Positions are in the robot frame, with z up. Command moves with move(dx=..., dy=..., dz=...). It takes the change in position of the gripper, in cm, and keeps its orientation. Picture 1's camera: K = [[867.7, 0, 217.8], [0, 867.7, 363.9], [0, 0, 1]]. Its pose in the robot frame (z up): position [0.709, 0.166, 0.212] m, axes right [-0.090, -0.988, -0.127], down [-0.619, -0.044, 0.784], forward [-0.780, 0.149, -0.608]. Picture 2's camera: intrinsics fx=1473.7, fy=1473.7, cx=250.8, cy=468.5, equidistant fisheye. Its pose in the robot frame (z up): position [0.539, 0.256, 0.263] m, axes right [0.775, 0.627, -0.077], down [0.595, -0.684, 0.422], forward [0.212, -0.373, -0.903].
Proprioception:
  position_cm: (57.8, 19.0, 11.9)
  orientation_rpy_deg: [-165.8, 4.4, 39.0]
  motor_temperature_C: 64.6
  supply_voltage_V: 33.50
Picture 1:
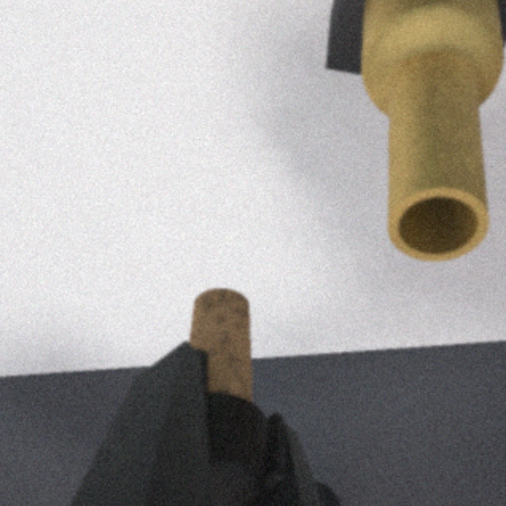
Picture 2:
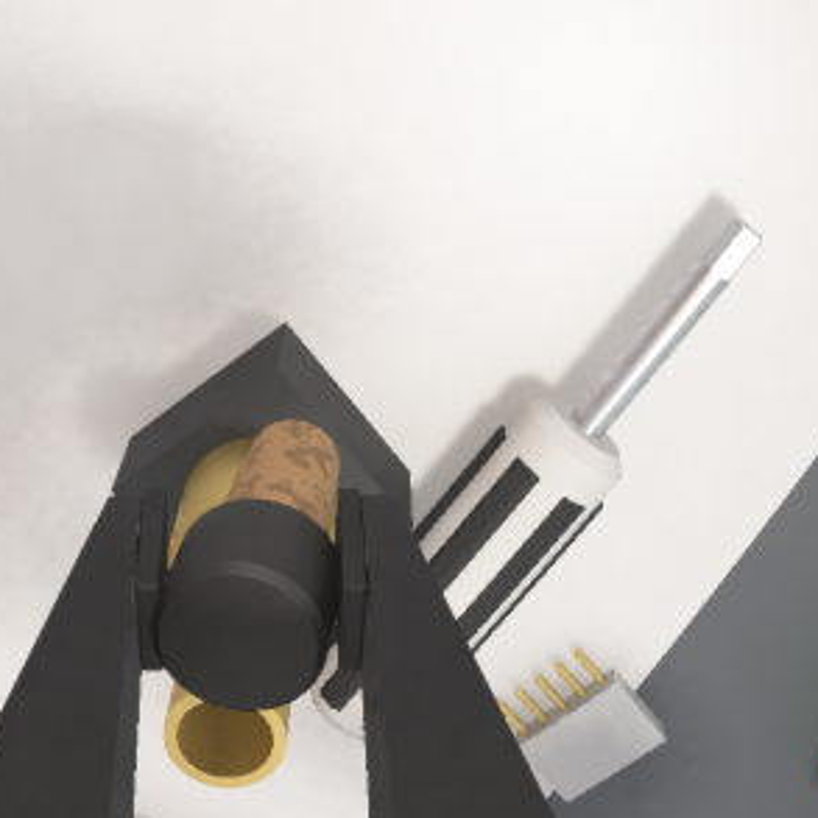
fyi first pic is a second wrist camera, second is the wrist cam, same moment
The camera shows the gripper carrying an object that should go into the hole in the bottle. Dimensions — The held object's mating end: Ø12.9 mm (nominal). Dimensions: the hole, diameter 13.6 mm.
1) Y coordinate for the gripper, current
19.0 cm
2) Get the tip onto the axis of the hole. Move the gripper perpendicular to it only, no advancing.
move(dx=2.0, dy=-4.0, dz=0.0)
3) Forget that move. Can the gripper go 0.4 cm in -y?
move(dx=0.0, dy=-0.4, dz=0.0)
